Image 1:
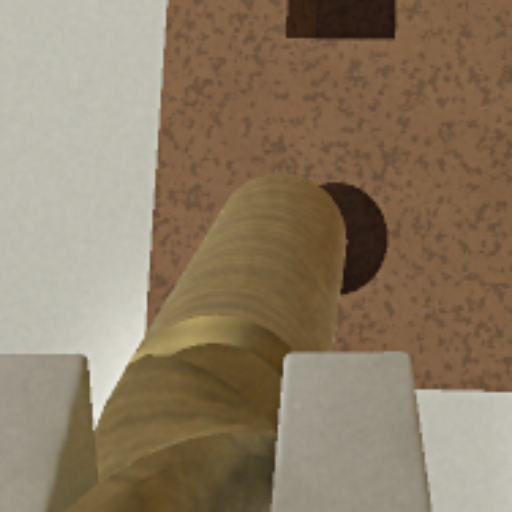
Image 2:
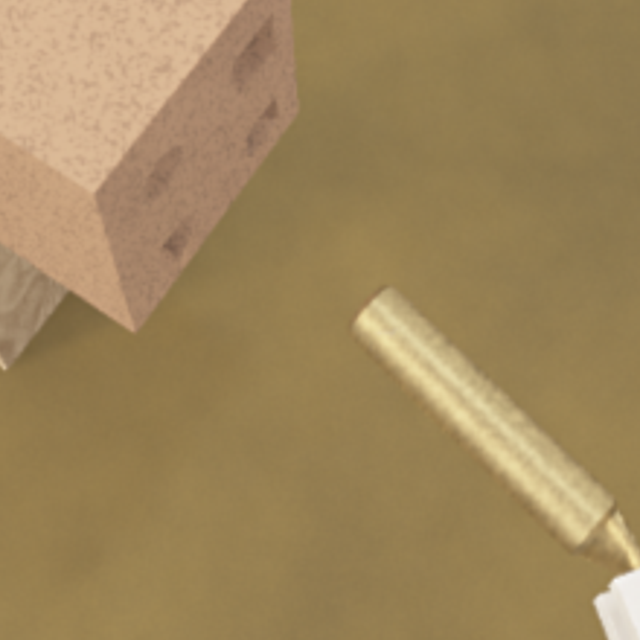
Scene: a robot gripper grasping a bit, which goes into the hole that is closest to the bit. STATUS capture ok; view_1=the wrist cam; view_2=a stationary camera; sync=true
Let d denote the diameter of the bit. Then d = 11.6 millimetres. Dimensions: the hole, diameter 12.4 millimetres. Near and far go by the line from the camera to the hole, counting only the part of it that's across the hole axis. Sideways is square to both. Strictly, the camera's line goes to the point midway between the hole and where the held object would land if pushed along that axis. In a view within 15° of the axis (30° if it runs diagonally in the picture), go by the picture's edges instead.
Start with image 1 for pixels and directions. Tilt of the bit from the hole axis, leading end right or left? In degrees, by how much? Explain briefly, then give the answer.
Leading end at (281, 239)
50 mm back along its center line: (216, 424)
If it were straight, that would be at (155, 237)
The difference has a component of 64.3 px right
At about 17.91 px/mm, that's 64.3 / 17.91 = 3.6 mm
Its back end leans asin(3.6 / 50) = 4° that way, so its leading end points left
So: 4 degrees left
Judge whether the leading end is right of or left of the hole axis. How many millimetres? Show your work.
Leading end at (281, 239), hole at (334, 238)
Gap along the axis ≈ 44.1 mm
Pushed straight in, it lands at (334, 239)
Its miss has a component of 0.2 px right
Scale that way ≈ 8.6 px/mm
Offset = 0.2 / 8.6 = 0.0 mm
So: 0.0 mm
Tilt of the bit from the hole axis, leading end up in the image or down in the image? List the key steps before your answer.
Leading end at (281, 239)
50 mm back along its center line: (216, 424)
If it were straight, that would be at (155, 237)
The difference has a component of 187.5 px down in the image
At about 19.63 px/mm, that's 187.5 / 19.63 = 9.6 mm
Its back end leans asin(9.6 / 50) = 11° that way, so its leading end points up in the image
So: Up
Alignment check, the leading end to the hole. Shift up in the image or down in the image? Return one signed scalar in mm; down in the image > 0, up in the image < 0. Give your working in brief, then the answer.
Leading end at (281, 239), hole at (334, 238)
Gap along the axis ≈ 44.1 mm
Pushed straight in, it lands at (334, 239)
Its miss has a component of 1.5 px down in the image
Scale that way ≈ 9.17 px/mm
Offset = 1.5 / 9.17 = 0.2 mm
So: -0.2
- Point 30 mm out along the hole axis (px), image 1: (301, 237)
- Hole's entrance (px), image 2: (162, 176)
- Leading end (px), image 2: (366, 306)
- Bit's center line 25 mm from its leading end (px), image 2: (475, 411)
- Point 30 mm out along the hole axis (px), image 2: (299, 262)
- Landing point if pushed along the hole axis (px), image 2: (161, 177)
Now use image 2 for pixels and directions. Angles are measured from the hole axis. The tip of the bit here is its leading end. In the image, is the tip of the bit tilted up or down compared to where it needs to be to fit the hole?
up
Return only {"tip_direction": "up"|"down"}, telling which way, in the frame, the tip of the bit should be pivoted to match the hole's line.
{"tip_direction": "down"}
